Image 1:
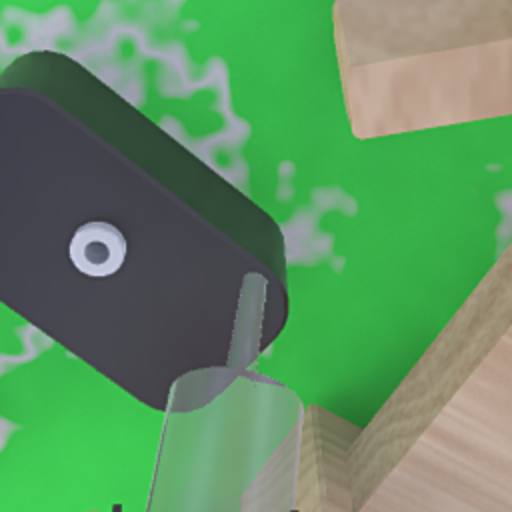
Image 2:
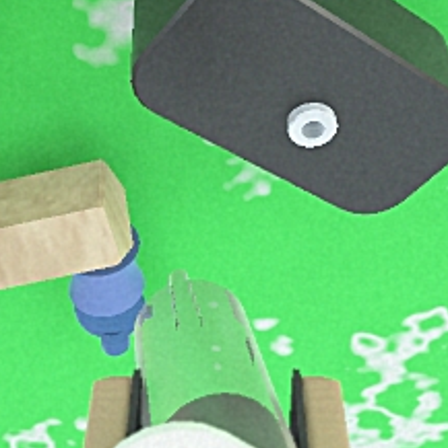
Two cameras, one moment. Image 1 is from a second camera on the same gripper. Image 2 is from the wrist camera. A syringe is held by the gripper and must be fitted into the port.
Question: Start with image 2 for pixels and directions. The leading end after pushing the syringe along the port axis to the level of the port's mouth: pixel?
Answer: (176, 173)
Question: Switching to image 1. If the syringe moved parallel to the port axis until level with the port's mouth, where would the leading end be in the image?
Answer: (254, 208)
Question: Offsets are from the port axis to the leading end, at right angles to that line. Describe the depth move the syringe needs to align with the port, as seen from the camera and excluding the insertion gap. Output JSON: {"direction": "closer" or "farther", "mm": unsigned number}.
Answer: {"direction": "farther", "mm": 14.3}
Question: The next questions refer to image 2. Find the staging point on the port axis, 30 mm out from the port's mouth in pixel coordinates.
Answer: (336, 241)
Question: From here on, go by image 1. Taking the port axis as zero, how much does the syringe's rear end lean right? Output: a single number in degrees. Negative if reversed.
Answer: -2
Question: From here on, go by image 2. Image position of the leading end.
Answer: (178, 277)
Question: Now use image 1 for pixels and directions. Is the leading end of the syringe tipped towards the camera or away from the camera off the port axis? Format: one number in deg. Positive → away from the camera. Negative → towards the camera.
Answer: -27
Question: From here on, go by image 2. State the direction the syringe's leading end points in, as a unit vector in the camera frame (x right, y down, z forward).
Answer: [-0.14, -0.19, 0.97]
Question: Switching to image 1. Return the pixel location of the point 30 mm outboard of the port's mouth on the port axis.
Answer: (68, 337)
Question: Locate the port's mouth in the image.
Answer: (96, 252)
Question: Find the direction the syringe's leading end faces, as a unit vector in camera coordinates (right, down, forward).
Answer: [0.16, -0.74, 0.66]
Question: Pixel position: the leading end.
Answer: (255, 280)
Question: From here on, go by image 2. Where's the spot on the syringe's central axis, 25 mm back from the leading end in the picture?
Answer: (193, 344)
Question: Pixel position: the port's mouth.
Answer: (313, 130)
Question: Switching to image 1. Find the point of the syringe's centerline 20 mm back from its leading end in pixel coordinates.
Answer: (237, 395)
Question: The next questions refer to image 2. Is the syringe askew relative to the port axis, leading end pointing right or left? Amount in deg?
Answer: 8° left
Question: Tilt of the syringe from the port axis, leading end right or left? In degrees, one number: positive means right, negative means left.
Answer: -8
